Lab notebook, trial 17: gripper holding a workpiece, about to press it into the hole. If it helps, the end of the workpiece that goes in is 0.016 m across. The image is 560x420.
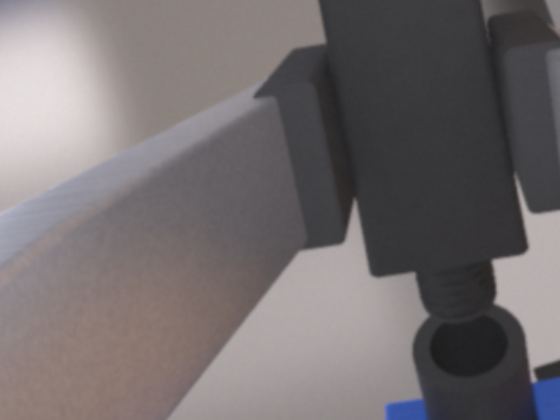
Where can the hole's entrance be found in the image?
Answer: [468, 343]
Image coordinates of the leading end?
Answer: [459, 296]
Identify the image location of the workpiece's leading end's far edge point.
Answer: [454, 272]
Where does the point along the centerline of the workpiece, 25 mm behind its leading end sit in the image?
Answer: [440, 197]
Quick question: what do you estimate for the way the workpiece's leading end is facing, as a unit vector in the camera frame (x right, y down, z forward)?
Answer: [0.17, 0.88, 0.44]
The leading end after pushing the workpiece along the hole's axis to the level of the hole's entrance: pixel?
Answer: [468, 344]
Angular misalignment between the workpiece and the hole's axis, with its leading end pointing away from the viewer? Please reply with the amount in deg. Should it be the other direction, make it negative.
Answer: -3
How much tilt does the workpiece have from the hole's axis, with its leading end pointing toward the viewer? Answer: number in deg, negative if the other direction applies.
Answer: 3
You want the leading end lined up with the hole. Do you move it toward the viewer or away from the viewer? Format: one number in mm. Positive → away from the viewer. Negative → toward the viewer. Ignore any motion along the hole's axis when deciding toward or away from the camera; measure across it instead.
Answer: 0.2
